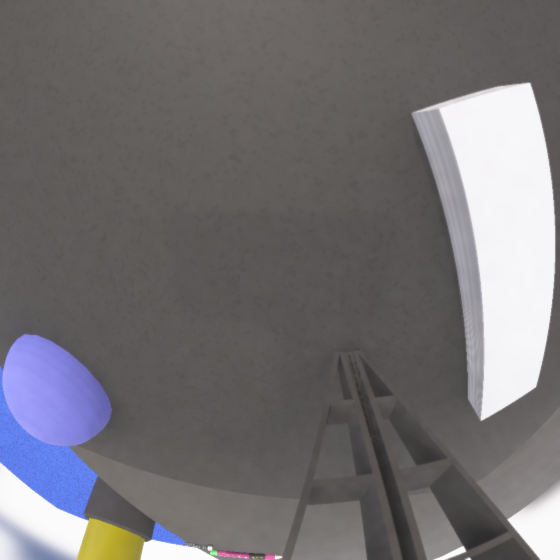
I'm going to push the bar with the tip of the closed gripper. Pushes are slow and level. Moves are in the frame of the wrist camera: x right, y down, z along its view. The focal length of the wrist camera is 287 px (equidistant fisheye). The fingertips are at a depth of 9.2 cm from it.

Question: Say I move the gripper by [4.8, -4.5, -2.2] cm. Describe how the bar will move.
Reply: It slides, and turns clockwise by about 20° (seen from above).

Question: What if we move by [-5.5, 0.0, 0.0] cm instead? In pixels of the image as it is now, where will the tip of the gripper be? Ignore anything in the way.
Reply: [183, 355]
